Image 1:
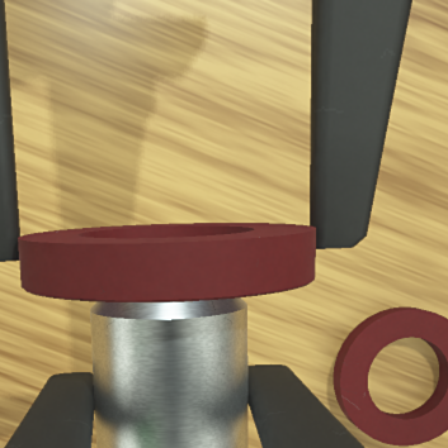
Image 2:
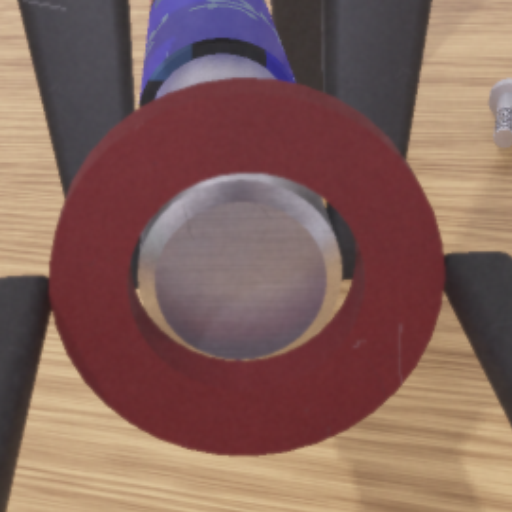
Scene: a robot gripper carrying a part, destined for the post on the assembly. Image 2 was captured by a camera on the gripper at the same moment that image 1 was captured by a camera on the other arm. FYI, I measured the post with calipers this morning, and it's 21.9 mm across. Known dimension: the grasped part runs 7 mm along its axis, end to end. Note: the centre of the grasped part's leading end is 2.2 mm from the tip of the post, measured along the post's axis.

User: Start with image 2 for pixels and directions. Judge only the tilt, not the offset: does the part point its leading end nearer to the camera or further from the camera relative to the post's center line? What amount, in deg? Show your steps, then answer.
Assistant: Leading end at x=242, y=260
10 mm back along its center line: x=247, y=300
If it were straight, that would be at x=248, y=301
The difference has a component of 0.5 px nearer to the camera
At about 9.54 px/mm, that's 0.5 / 9.54 = 0.1 mm
Its tail end leans asin(0.1 / 10) = 1° that way, so its leading end points further from the camera
=> 1° further
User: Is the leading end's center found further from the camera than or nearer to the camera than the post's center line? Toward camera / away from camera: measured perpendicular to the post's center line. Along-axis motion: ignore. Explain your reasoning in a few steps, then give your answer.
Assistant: Image 2: leading end at x=242, y=260, post at x=240, y=283
Image 1: leading end at x=166, y=280, post at x=167, y=293
Let g be the gap along the axis, d the offset away from image 2's camera, and s the offset to the right in image 2
s ≈ 0.5 mm
In image 2 it looks -2.3 mm out along the axis: 0.41 g + 0.91 d = -2.3
In image 1 it looks 1.7 mm out along the axis: 0.99 g + 0.13 d - 0.02 s = 1.7
Solving: g = 2.2 mm, d = -3.5 mm
=> nearer
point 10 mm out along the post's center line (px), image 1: x=165, y=220
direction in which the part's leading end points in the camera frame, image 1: [0.03, 0.97, 0.23]
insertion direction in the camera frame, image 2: [0.01, -0.36, 0.93]
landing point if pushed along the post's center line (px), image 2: x=241, y=252
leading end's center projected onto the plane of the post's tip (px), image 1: x=167, y=296
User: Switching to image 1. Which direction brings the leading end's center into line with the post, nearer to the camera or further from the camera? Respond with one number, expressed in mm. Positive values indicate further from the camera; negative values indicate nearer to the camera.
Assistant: +3.5
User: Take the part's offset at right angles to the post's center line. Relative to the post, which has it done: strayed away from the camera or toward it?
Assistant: toward
